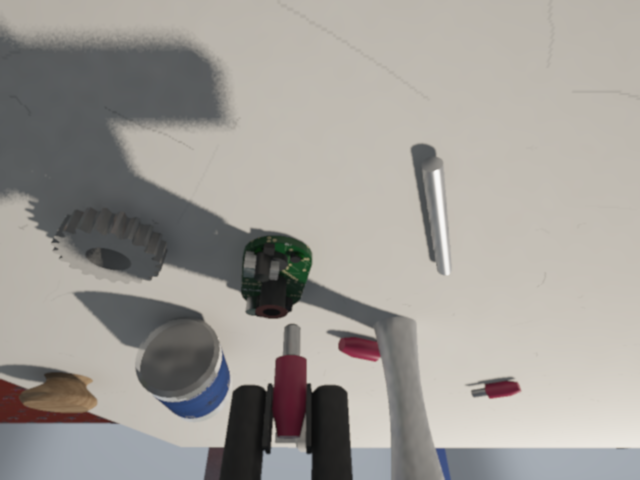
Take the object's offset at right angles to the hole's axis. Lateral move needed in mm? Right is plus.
-7.1 mm
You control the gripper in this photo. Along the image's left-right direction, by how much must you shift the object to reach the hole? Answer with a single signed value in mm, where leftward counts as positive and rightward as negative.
+7.1 mm
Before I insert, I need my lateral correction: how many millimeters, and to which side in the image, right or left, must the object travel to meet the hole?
7.1 mm, left
